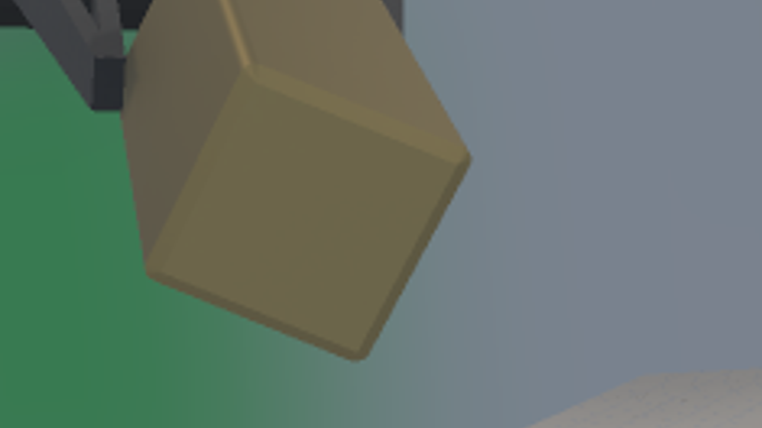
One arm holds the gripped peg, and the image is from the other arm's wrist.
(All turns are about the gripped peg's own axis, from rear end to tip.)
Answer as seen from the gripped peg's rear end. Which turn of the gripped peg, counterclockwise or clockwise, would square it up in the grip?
clockwise
